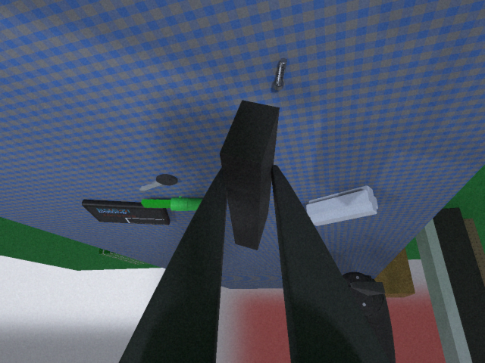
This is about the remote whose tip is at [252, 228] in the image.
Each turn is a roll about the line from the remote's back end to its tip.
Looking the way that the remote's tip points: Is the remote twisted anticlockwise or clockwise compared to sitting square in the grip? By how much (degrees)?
Clockwise, 16 degrees
